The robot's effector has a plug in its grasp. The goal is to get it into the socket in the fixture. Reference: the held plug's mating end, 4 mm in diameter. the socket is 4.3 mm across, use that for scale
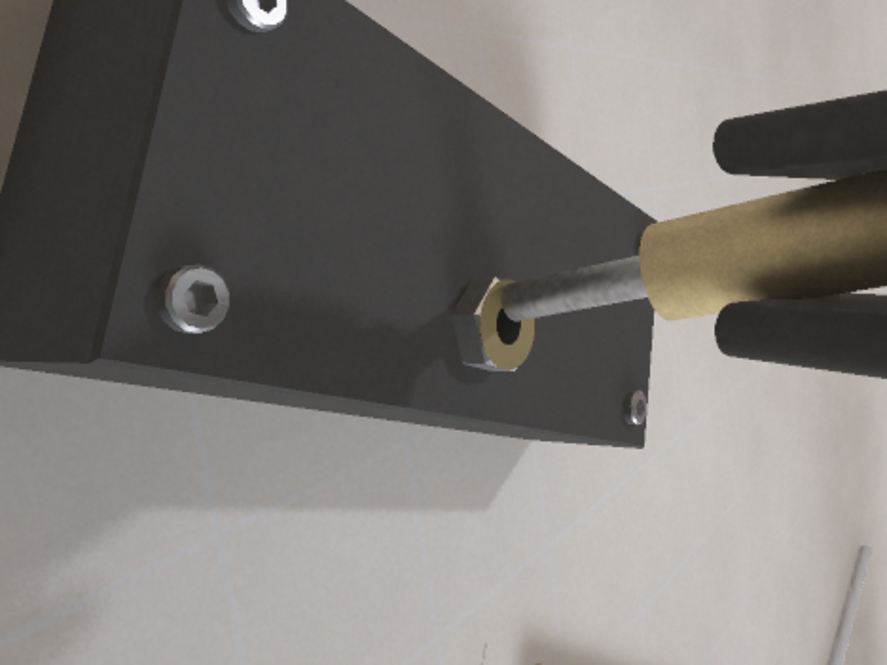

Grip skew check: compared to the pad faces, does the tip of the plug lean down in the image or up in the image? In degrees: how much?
down, 11 degrees

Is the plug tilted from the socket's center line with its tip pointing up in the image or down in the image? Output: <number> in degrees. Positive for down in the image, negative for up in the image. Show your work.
Tip at [509, 303]
30 mm back along its center line: [791, 246]
If it were straight, that would be at [796, 293]
The difference has a component of 46.7 px up in the image
At about 11.86 px/mm, that's 46.7 / 11.86 = 3.9 mm
Its rear end leans asin(3.9 / 30) = 7° that way, so its tip points down in the image
Answer: +7

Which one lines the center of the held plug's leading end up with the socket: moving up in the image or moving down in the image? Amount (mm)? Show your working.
Tip at [509, 303], socket at [508, 324]
Gap along the axis ≈ 0.3 mm
Pushed straight in, it lands at [506, 303]
Its miss has a component of 21.5 px up in the image
Scale that way ≈ 9.56 px/mm
Offset = 21.5 / 9.56 = 2.2 mm
Answer: down, 2.2 mm

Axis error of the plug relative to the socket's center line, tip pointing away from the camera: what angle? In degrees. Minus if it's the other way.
0
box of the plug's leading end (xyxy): [501, 289, 517, 316]
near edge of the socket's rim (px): [495, 325]
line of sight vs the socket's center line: 53 degrees
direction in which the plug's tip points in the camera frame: [-0.83, 0.17, 0.52]
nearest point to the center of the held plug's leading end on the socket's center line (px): [511, 324]
